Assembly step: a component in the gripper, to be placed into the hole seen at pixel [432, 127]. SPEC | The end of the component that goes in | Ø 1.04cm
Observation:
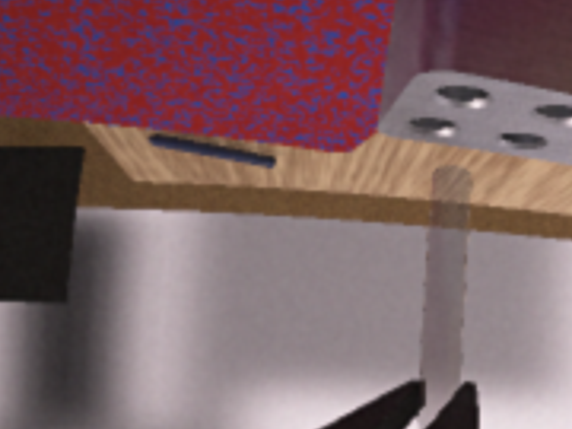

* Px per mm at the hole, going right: 4.1
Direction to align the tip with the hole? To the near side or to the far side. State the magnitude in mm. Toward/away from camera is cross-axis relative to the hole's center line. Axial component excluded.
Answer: Hard to tell from this view: somewhere between 23.0 mm to the near side and 12.0 mm to the near side. A closer look or another angle would help.
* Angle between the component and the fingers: 62 deg
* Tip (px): [452, 173]
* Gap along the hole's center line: 7.4 mm
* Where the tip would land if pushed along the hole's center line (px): [455, 146]
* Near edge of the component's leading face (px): [453, 165]
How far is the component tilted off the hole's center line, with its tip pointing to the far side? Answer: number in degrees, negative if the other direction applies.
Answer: 10
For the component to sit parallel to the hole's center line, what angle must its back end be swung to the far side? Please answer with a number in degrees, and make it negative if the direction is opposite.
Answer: 10
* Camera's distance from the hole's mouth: 19.4 cm
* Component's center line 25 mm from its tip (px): [446, 263]
